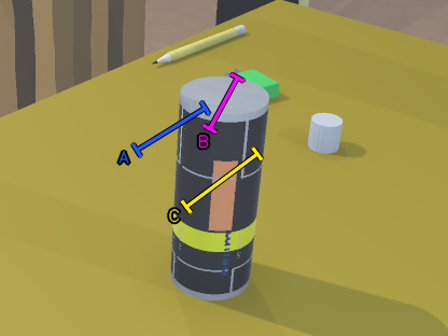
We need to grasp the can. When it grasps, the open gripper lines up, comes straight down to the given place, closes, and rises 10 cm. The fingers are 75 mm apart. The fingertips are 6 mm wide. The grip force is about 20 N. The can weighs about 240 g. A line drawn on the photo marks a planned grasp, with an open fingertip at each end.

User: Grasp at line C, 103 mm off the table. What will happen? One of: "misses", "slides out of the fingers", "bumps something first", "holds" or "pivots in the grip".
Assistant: bumps something first
